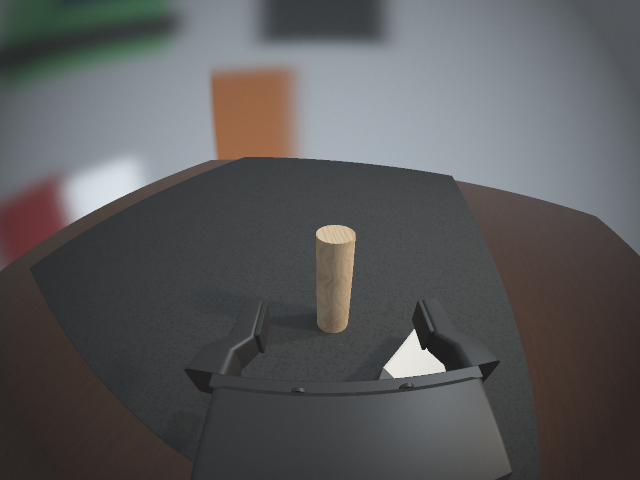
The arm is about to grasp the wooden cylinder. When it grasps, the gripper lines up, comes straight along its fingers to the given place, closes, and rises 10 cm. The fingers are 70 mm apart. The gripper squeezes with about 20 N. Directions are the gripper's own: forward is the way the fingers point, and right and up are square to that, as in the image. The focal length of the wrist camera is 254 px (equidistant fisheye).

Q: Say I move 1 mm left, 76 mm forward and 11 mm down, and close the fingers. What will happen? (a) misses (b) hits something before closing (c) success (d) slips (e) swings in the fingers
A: c
